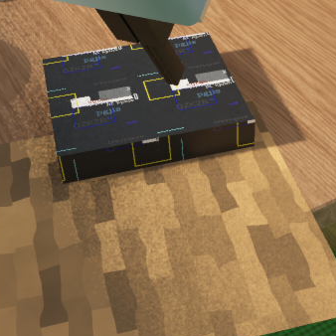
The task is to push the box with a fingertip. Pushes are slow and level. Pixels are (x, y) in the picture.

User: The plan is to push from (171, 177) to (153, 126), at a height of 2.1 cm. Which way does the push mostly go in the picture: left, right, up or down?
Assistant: up

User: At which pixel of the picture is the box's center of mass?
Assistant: (142, 100)

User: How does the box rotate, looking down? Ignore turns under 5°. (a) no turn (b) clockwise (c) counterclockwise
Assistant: a
